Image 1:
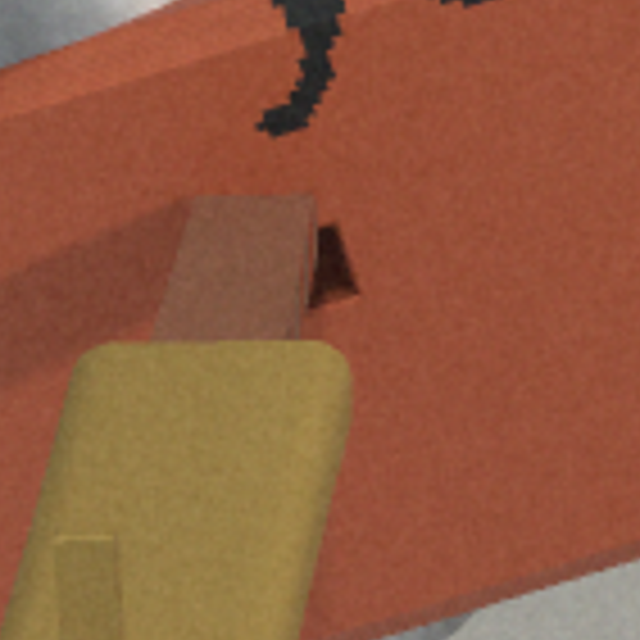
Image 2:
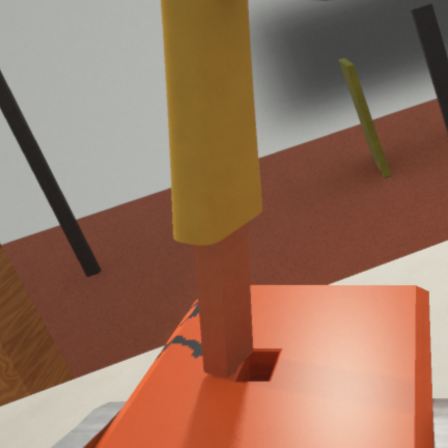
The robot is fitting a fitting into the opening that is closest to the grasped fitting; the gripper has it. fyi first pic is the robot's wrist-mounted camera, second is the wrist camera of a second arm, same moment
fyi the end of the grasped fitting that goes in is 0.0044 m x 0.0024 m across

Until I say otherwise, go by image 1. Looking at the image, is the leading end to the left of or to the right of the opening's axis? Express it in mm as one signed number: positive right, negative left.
-1
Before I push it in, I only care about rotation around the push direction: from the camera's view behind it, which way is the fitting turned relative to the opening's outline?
Clockwise
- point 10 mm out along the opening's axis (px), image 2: (250, 265)
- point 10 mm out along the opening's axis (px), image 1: (259, 394)
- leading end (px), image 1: (257, 222)
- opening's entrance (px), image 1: (281, 281)
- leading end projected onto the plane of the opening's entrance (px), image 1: (258, 220)
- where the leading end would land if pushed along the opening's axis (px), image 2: (229, 364)
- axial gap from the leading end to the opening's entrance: 0 mm
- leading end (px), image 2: (229, 362)
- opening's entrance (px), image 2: (258, 364)
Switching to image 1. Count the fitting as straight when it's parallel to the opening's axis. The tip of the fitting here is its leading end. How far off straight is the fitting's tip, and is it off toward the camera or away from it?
2.8°, toward the camera
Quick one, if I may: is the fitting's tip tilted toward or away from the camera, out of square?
Toward
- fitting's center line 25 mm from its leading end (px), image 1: (166, 576)
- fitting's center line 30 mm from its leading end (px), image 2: (208, 28)
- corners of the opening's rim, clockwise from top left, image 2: (248, 349), (280, 349), (268, 380), (234, 380)
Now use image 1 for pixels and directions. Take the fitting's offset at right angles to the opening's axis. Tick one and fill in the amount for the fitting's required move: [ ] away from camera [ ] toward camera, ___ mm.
Away from camera, 2 mm
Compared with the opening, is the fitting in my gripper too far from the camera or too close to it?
It's too close to the camera.
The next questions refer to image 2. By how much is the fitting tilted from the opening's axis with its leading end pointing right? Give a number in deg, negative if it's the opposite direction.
-1.4
